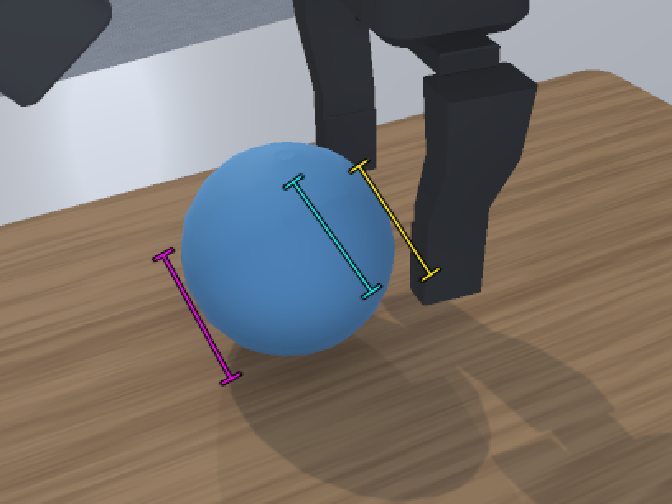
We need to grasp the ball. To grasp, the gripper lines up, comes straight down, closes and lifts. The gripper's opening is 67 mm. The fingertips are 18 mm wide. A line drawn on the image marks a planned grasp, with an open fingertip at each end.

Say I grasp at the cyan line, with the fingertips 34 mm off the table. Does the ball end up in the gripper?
Yes.
